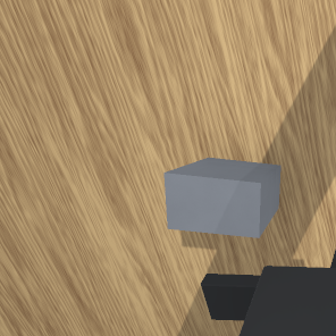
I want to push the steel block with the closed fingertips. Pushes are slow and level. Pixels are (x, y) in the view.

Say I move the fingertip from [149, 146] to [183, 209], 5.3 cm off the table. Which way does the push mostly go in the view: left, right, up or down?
down

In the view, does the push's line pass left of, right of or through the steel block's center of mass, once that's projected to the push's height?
Left of it

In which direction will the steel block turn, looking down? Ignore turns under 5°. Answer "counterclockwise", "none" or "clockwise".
counterclockwise
